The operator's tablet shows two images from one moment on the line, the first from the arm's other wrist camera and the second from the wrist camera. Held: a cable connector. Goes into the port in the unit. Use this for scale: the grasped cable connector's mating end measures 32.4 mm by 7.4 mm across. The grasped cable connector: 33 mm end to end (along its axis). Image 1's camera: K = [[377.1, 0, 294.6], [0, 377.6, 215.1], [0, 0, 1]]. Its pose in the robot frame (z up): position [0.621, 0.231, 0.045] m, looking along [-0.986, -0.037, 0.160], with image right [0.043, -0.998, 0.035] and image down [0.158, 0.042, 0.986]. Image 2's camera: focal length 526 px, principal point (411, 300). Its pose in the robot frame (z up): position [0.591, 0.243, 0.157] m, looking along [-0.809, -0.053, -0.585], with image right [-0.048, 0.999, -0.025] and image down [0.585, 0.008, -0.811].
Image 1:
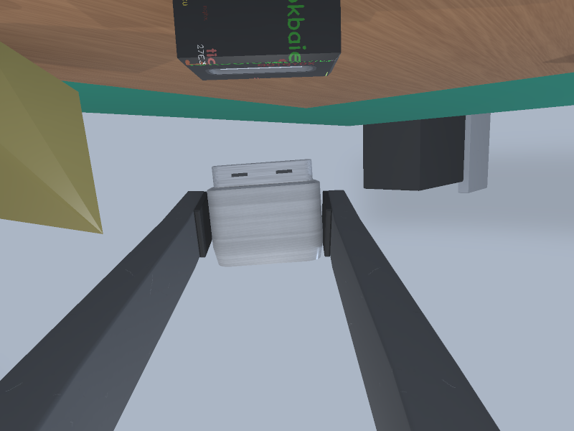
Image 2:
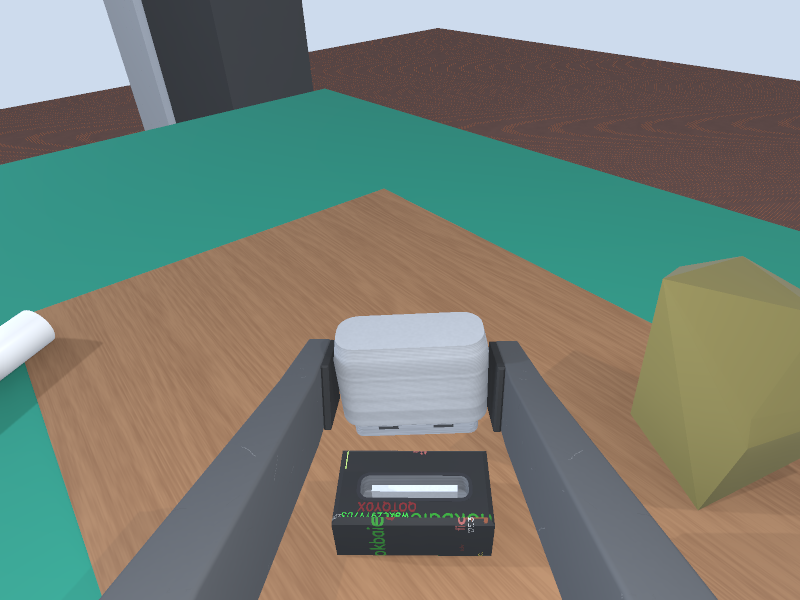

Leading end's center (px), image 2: (416, 424)
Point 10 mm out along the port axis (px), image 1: (262, 102)
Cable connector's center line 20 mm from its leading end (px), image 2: (412, 369)
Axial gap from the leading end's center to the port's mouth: 28.9 mm
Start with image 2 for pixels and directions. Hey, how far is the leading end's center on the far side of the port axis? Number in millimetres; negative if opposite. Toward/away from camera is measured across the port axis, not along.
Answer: -0.8
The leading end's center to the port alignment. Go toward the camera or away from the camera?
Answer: Away
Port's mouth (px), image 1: (261, 70)
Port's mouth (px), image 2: (414, 486)
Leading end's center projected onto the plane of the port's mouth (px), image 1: (257, 69)
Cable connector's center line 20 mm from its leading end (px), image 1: (266, 222)
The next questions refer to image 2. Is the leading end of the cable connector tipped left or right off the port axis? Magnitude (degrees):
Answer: 2° right
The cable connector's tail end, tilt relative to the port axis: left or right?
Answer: Left
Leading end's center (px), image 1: (261, 162)
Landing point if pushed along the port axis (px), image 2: (418, 488)
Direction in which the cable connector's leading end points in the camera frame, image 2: [0.06, 0.81, 0.58]
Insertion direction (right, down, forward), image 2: [0.02, 0.81, 0.58]
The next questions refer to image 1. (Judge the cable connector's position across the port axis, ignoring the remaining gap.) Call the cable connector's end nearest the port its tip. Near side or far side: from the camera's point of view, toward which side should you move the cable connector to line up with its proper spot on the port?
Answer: Far side
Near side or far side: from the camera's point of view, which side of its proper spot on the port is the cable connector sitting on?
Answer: Near side
